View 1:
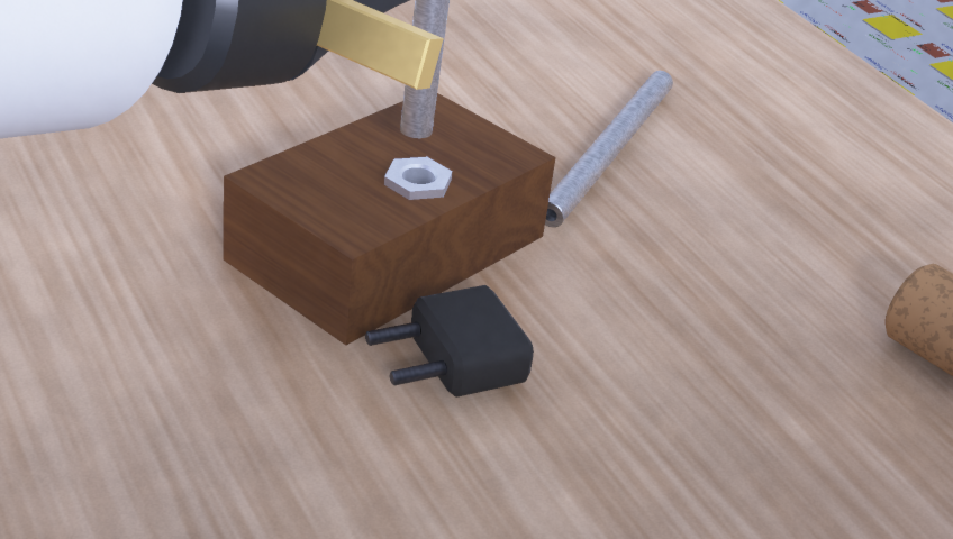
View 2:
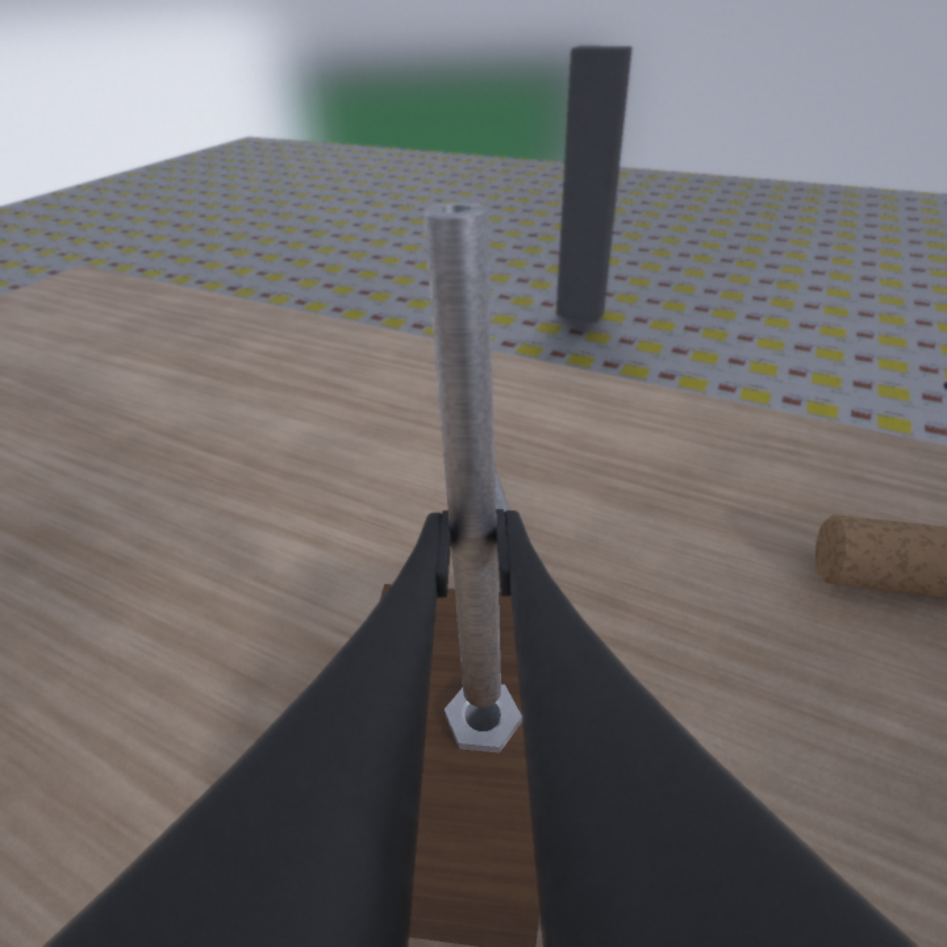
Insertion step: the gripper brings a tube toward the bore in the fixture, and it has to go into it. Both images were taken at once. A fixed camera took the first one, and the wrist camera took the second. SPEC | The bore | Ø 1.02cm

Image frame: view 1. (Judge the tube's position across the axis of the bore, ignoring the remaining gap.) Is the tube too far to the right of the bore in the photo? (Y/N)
N
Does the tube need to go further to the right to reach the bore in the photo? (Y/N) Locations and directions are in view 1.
Y
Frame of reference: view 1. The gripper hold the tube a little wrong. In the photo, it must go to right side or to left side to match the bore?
Right side
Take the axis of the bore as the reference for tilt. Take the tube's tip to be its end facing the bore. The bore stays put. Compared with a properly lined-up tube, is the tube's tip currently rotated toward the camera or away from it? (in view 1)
The tip is rotated 4° toward the camera.
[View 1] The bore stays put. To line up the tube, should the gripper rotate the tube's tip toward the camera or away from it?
Rotate the tip 4° away from the camera.
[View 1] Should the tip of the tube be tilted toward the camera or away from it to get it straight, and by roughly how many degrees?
Away from the camera, 4°
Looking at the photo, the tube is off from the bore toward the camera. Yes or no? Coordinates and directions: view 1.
Yes
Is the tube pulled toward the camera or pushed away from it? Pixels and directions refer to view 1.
pulled
